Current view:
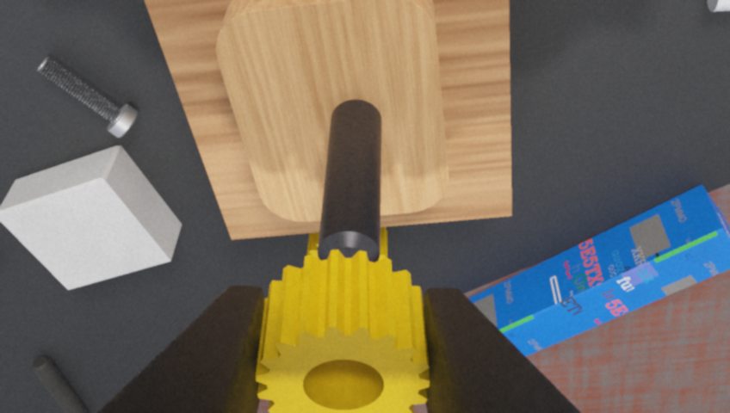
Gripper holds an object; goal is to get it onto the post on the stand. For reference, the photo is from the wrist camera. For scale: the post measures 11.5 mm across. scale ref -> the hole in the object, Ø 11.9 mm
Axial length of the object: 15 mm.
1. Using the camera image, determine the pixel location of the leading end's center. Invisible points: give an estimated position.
(344, 308)
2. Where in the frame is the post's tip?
(348, 261)
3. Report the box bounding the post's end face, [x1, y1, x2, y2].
[327, 246, 369, 275]
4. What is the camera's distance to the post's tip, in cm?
13.7 cm
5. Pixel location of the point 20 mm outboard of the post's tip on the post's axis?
(343, 351)
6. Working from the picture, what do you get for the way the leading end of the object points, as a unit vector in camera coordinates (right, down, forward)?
[-0.01, -0.63, 0.77]
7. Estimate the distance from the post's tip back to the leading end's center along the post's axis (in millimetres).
15 mm
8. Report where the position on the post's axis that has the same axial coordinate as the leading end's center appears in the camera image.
(344, 328)
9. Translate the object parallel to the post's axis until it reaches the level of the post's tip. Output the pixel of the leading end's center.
(348, 241)
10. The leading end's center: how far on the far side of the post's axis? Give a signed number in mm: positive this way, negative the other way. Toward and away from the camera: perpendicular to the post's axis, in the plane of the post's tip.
-5
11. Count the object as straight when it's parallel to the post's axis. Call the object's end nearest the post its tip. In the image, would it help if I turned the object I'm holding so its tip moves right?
Yes
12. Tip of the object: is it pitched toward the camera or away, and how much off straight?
Away, 3.0°
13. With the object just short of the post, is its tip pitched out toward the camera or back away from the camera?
Back away from the camera
